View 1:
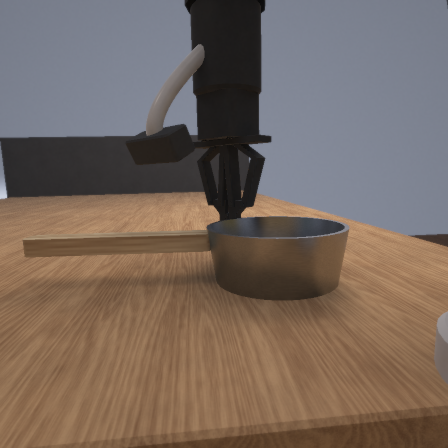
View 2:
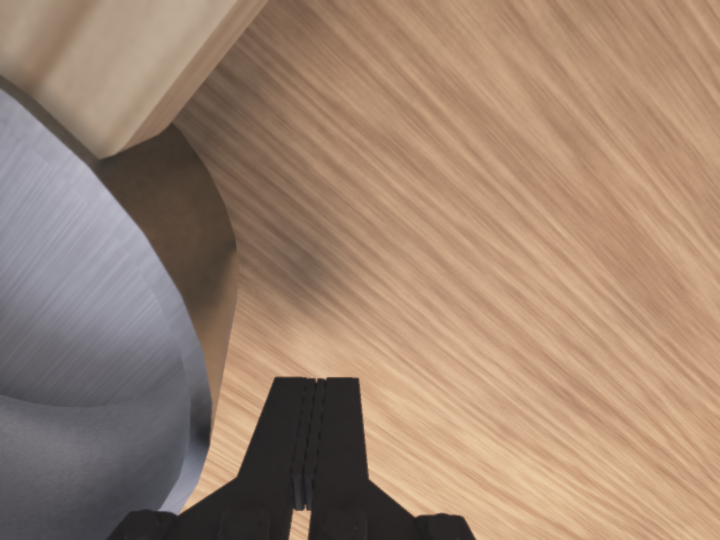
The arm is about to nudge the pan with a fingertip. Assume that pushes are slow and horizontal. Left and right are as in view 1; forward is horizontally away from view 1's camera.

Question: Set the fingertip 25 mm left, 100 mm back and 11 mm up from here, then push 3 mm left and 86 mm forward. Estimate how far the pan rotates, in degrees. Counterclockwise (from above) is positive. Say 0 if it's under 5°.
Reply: -47
